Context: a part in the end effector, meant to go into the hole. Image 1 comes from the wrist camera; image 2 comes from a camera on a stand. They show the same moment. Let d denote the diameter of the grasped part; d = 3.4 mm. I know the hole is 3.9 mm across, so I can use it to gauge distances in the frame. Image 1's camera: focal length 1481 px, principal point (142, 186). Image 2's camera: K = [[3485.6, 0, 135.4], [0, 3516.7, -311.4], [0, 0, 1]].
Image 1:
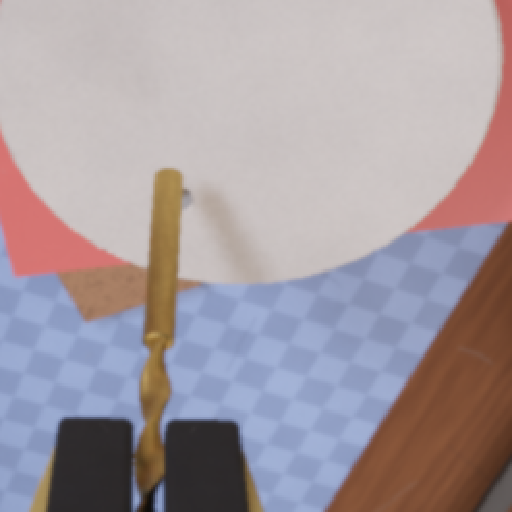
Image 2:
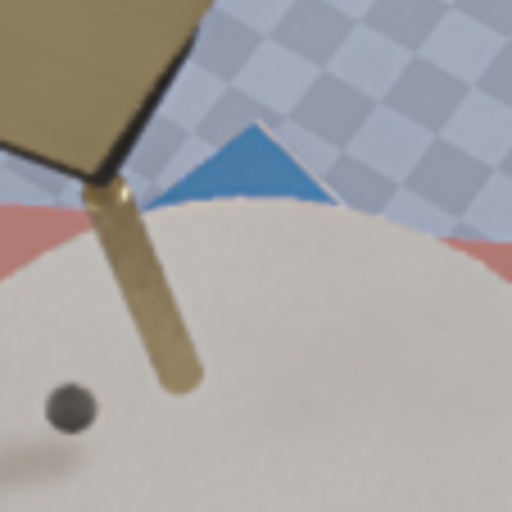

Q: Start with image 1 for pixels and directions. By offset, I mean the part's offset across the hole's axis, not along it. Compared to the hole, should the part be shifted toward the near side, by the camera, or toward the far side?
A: Toward the far side, 8.4 mm.
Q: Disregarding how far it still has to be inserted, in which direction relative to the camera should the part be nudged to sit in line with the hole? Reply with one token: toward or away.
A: away
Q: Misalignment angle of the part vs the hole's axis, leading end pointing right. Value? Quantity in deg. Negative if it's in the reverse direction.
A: 3
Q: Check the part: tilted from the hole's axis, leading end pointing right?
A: yes
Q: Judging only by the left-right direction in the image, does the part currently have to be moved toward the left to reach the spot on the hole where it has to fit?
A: No
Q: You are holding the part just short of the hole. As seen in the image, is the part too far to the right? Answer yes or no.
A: No
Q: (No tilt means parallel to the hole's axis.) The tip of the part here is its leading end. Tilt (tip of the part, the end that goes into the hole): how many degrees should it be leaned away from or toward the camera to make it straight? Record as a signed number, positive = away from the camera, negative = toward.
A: 14°
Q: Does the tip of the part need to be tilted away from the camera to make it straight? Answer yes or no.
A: yes
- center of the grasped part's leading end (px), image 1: (169, 175)
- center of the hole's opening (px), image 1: (175, 200)
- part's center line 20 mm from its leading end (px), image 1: (160, 317)
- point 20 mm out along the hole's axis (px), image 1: (176, 305)
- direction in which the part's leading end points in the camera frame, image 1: [0.06, -0.74, 0.67]
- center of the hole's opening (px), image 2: (70, 407)
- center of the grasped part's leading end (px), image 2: (182, 377)
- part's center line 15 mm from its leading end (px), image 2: (133, 260)
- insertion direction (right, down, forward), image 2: [0.02, 0.61, 0.79]
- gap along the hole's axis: 7.1 mm
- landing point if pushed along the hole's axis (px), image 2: (183, 421)
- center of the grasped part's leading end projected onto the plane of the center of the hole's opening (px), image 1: (169, 141)
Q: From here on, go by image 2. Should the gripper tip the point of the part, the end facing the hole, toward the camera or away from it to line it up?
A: Away from it
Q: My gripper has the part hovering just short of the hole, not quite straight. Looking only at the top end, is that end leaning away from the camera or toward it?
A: Away from the camera.
